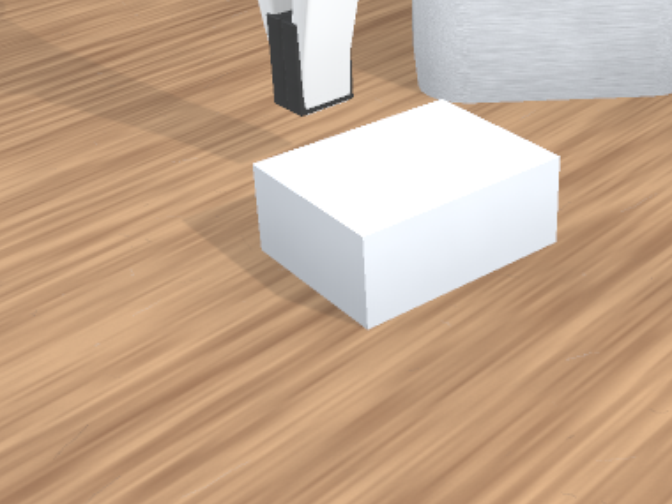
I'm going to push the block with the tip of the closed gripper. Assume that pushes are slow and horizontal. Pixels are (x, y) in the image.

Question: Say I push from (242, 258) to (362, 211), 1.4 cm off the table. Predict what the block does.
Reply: It slides, and turns clockwise by about 5° (seen from above).
